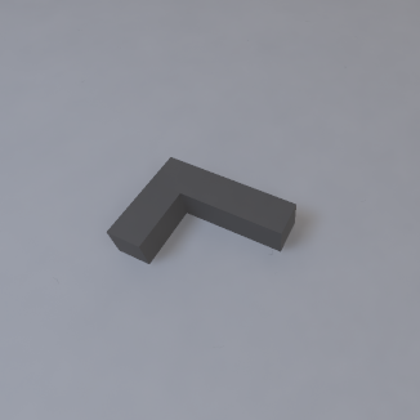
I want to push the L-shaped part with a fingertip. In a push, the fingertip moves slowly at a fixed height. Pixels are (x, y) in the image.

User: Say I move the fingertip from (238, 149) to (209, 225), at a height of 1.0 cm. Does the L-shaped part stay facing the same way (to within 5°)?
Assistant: No
